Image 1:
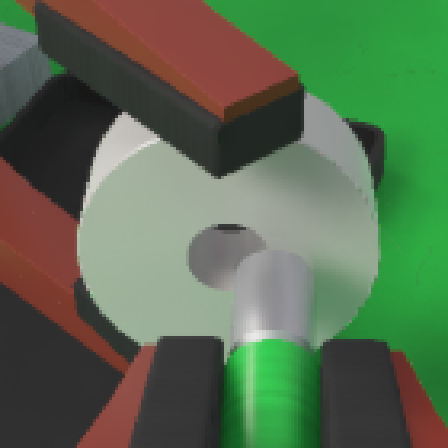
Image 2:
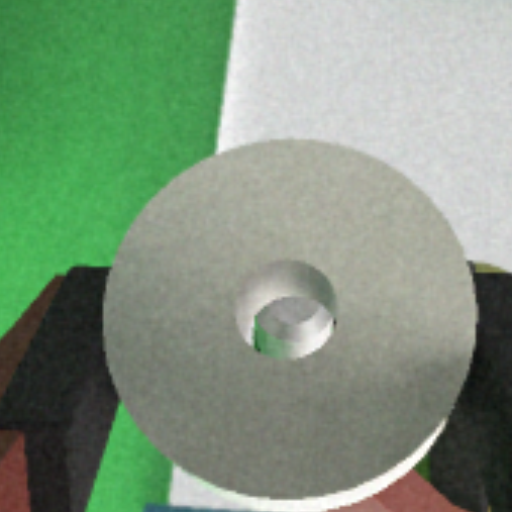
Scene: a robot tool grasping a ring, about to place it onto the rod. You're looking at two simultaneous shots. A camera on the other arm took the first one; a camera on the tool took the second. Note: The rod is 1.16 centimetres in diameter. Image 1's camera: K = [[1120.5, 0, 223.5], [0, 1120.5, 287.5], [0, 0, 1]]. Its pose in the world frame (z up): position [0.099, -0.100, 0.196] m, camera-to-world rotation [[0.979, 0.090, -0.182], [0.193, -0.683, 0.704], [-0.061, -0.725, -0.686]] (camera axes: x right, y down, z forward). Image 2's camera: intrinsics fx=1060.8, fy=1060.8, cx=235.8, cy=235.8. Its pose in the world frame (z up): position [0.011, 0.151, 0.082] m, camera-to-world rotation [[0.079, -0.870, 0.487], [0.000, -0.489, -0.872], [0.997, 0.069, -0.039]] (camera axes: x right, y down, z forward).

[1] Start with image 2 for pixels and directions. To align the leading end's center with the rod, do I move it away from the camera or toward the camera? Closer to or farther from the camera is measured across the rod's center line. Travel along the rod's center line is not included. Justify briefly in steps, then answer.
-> Image 2: leading end at (293, 340), rod at (294, 297)
Image 1: leading end at (228, 258), rod at (274, 270)
Let g be the gap along the axis, d the offset away from image 2's camera, and s the offset to the right in image 2
s ≈ 0.0 mm
In image 2 it looks -5.7 mm out along the axis: 0.3 g + 0.95 d = -5.7
In image 1 it looks 1.8 mm out along the axis: 0.65 g + 0.01 d + 0.76 s = 1.8
Solving: g = 2.9 mm, d = -6.9 mm
So: Away
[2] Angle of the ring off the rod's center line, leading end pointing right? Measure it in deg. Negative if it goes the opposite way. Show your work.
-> Leading end at (293, 340)
10 mm back along its center line: (288, 320)
If it were straight, that would be at (293, 319)
The difference has a component of 4.9 px left
At about 8.03 px/mm, that's 4.9 / 8.03 = 0.6 mm
Its tail end leans asin(0.6 / 10) = 3° that way, so its leading end points right
So: 3
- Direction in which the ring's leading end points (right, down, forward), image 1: [-0.03, 0.62, -0.78]
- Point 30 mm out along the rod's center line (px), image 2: (296, 216)
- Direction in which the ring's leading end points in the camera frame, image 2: [0.11, 0.34, 0.93]
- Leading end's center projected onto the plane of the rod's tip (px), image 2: (293, 345)
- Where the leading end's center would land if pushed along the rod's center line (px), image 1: (227, 270)
